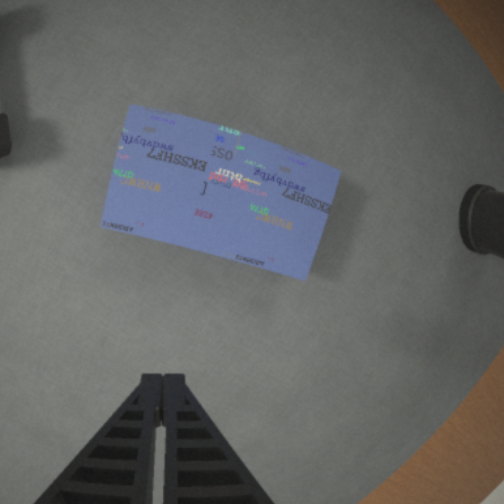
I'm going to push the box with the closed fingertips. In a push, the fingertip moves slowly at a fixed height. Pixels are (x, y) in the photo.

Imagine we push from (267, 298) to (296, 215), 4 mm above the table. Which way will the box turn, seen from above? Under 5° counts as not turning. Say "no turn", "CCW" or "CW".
CCW
